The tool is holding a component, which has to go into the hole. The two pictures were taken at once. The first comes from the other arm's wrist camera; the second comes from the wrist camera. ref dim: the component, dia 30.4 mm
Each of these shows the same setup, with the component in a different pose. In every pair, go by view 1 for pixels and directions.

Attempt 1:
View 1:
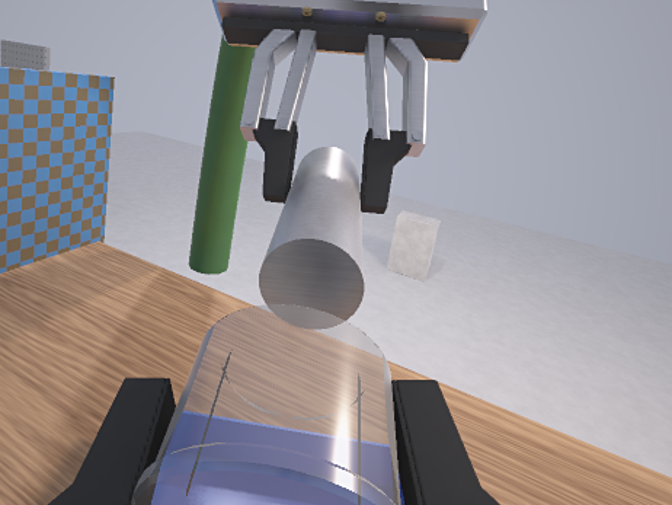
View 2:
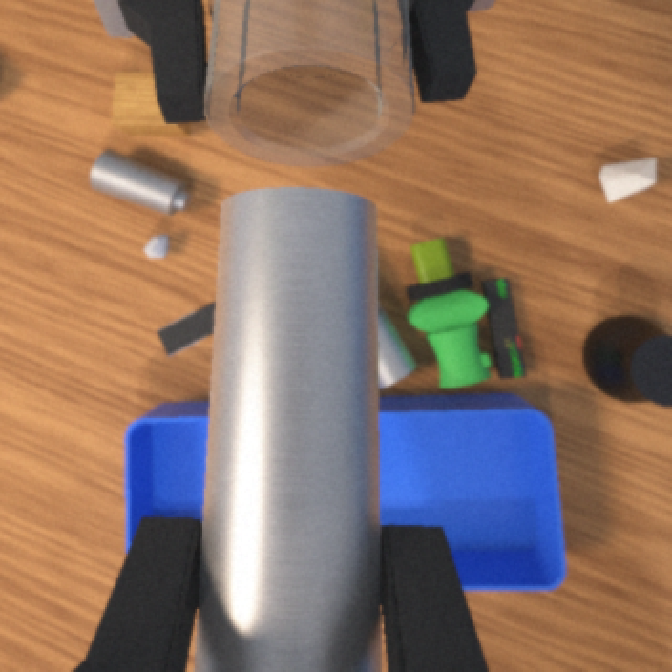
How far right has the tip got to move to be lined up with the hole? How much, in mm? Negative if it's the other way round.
-1.4

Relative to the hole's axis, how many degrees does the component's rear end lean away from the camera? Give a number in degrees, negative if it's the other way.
10
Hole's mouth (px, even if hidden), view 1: (292, 372)

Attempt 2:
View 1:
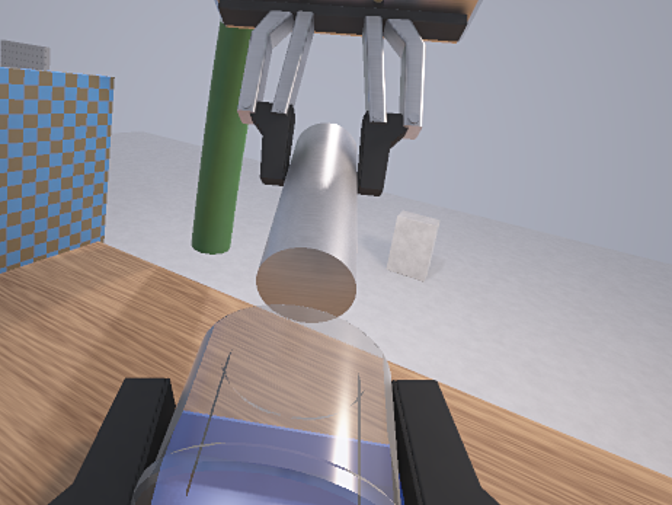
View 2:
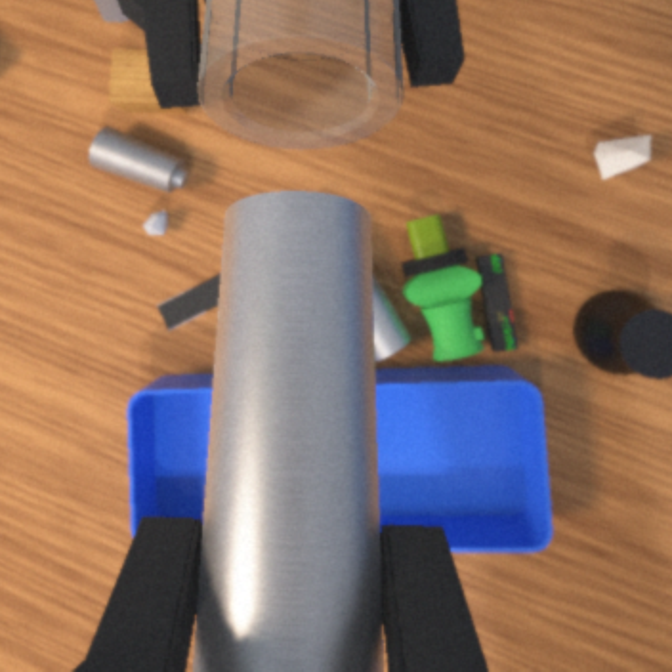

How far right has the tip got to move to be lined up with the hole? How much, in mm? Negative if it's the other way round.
0.0

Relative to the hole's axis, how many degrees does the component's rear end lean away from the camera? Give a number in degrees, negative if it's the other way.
0
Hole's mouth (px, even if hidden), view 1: (292, 372)

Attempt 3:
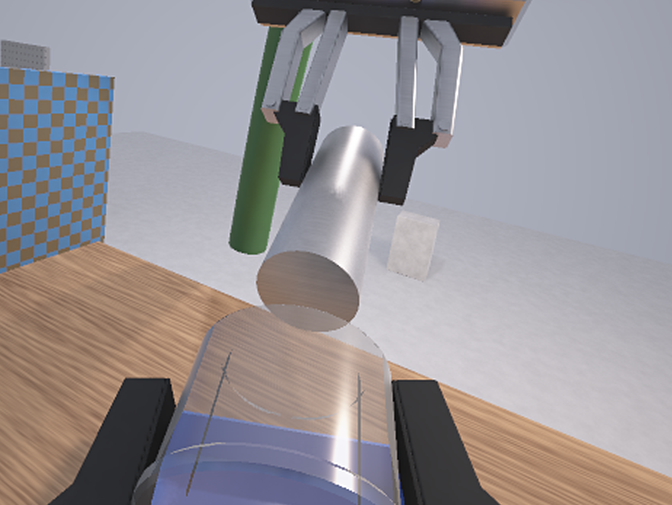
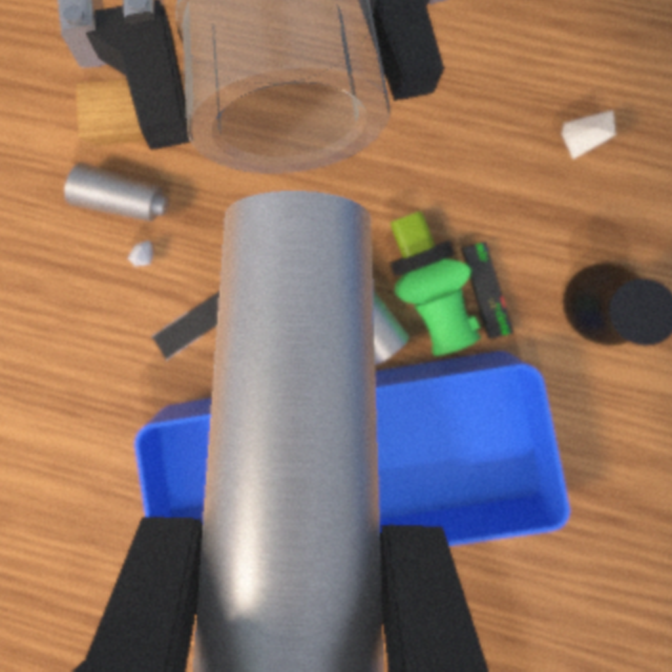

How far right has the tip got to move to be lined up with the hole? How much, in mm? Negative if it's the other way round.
-0.5

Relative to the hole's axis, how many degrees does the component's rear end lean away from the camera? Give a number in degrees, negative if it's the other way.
0
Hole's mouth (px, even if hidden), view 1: (292, 372)

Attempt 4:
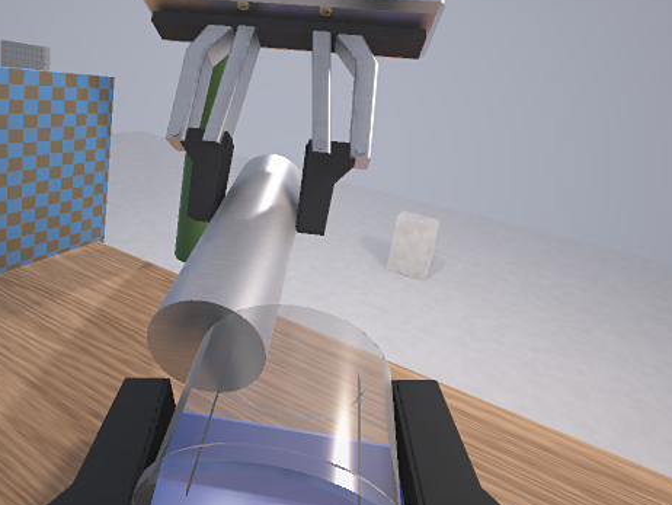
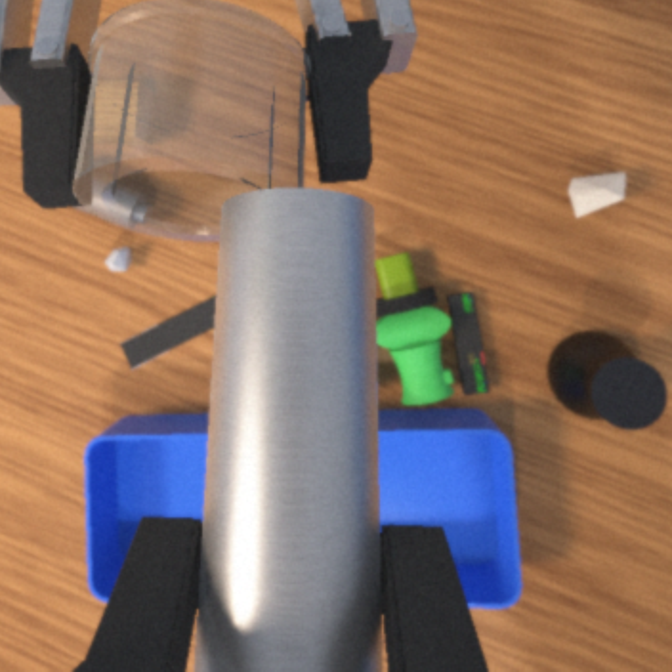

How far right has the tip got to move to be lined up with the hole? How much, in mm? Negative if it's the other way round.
22.0

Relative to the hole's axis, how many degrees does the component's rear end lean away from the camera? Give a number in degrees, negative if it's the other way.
5
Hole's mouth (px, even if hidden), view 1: (292, 372)

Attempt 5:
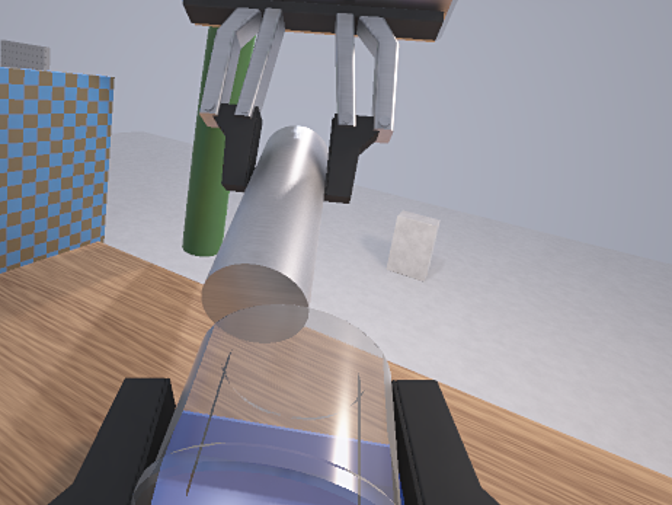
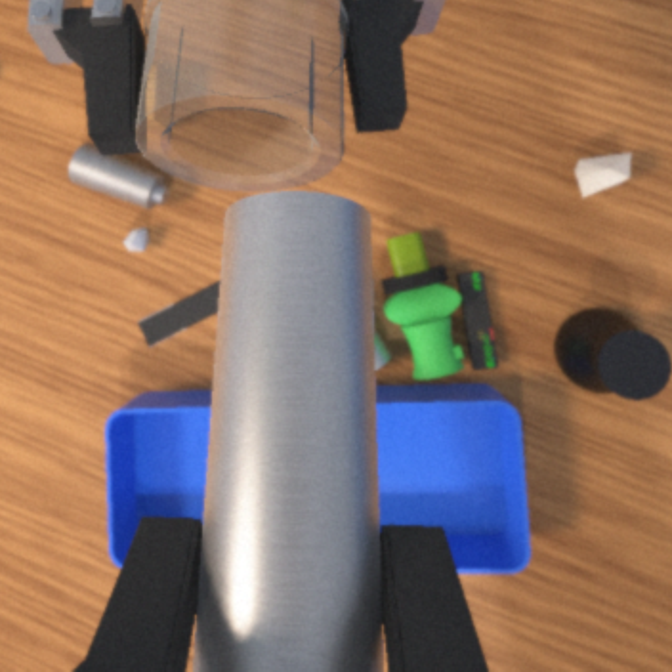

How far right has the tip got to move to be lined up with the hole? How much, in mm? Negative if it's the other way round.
13.3

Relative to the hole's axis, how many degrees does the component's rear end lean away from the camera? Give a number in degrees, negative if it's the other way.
0
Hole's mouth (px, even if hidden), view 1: (292, 372)

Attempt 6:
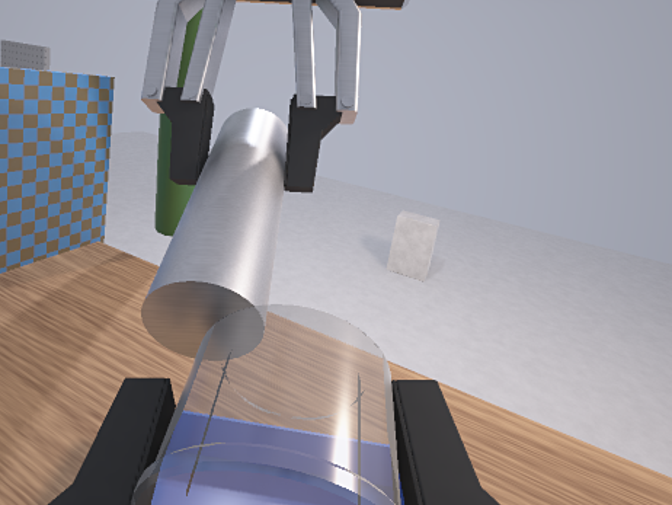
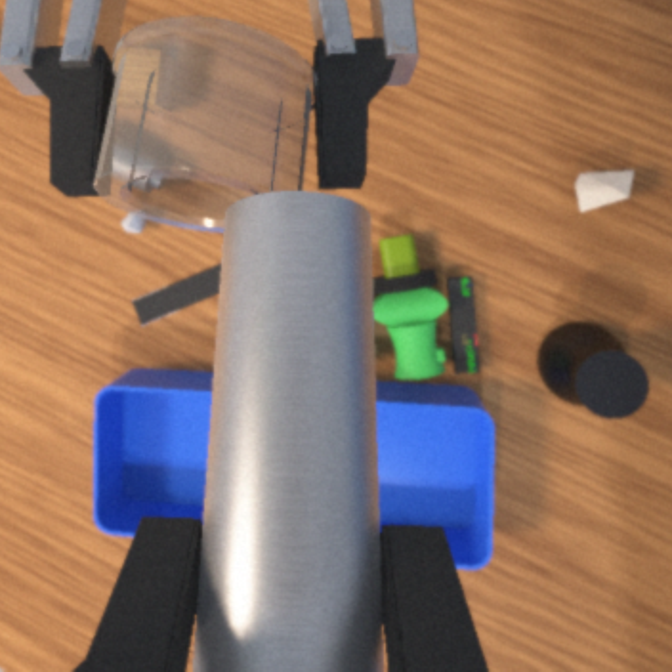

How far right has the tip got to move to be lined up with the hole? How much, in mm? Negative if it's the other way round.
24.1

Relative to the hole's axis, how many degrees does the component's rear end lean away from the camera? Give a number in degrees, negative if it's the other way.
-3
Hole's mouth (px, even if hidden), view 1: (292, 372)
